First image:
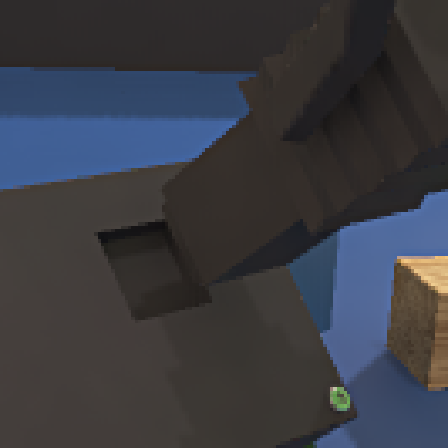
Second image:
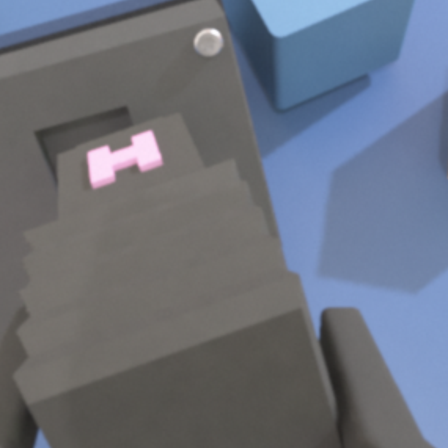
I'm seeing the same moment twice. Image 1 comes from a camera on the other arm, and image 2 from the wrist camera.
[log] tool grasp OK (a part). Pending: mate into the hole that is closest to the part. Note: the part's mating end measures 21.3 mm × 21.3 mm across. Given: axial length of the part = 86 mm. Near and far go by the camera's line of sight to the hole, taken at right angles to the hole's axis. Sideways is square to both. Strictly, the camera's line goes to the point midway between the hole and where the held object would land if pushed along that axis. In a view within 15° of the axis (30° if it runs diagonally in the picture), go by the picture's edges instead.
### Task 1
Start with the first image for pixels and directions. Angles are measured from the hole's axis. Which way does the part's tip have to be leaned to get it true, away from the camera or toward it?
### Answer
Away

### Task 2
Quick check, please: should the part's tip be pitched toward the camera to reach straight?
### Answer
No

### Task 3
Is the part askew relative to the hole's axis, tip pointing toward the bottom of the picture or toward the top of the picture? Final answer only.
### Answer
up

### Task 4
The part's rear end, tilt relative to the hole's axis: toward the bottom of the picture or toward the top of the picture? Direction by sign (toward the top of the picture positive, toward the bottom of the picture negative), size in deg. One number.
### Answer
-4

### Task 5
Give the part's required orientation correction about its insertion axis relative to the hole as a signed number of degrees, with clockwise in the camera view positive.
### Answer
2°

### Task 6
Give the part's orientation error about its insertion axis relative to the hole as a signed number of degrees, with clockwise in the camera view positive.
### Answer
-2°

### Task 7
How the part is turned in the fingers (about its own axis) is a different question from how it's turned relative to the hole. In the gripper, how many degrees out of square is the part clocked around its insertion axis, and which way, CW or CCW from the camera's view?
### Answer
17° CCW

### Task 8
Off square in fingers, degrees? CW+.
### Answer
-17°

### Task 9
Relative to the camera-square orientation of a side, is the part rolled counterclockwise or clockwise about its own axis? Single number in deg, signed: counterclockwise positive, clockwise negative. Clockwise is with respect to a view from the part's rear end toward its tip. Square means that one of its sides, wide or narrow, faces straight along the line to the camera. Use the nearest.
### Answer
-17

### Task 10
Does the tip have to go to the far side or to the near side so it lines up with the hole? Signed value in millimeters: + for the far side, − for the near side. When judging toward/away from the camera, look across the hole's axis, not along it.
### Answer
-9.2

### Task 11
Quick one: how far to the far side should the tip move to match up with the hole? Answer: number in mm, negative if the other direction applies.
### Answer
-9.2
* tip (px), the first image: (208, 240)
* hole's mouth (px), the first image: (155, 268)
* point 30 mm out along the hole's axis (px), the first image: (216, 209)
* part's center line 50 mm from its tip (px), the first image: (342, 139)
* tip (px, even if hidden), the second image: (133, 168)
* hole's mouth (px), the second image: (94, 161)
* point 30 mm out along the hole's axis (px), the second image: (89, 217)
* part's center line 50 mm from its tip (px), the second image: (162, 288)
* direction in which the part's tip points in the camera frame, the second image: [-0.16, -0.38, 0.91]
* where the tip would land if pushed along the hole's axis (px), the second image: (132, 150)
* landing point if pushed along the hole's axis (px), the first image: (187, 260)

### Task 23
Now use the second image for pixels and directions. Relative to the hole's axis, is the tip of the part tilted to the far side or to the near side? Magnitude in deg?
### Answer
near side, 1 degree

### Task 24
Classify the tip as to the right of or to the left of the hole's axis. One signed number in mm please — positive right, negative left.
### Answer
9.5

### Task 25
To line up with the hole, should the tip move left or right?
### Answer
left
